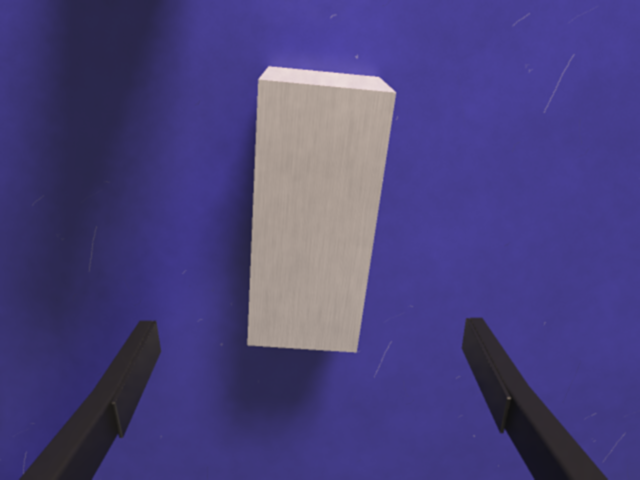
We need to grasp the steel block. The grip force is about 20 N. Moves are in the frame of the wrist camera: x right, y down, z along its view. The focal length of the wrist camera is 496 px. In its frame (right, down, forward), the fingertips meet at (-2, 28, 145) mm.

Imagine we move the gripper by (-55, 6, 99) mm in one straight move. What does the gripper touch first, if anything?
The steel block

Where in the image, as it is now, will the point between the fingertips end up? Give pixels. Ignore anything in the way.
(203, 308)

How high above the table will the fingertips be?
31 mm

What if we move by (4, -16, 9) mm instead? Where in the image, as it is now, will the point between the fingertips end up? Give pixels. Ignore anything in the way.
(326, 278)

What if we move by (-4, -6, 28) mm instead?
(302, 301)
